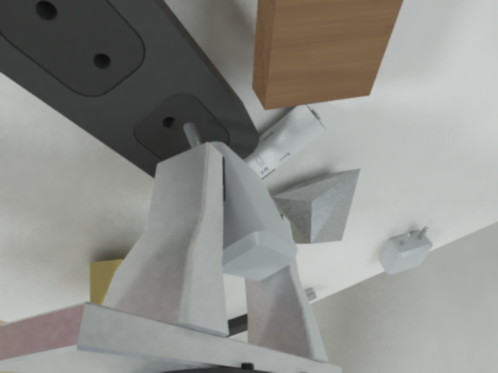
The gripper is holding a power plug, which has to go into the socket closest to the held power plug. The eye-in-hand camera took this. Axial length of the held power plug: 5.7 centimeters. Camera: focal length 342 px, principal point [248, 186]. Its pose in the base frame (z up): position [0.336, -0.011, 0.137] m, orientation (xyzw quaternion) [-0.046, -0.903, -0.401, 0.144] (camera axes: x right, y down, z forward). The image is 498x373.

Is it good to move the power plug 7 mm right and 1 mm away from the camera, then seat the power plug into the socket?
No. That move goes the wrong way. Swing the power plug's rear end 5 degrees left and 10 degrees towards the camera, pivoting on its tip. Move the power plug 7 mm left and 1 mm away from the camera. Then slide it straight in.
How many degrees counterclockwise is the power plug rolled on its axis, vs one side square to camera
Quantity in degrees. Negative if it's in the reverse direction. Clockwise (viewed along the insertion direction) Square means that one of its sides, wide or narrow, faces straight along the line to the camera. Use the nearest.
18
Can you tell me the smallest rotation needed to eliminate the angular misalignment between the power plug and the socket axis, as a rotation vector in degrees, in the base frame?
[9, 6, 0]
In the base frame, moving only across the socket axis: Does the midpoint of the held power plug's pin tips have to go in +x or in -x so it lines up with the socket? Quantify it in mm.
+x, 6 mm
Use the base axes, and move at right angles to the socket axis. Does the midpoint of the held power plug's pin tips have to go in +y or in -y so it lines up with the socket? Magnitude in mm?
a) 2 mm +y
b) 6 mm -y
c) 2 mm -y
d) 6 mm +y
a
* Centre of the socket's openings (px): [184, 136]
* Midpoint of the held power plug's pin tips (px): [202, 136]
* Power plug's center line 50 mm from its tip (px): [250, 245]
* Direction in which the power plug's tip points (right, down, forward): [-0.39, -0.78, 0.49]
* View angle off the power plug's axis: 50 degrees
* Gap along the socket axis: 4 mm
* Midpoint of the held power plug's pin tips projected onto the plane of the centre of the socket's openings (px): [199, 130]
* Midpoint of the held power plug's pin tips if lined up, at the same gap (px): [186, 142]
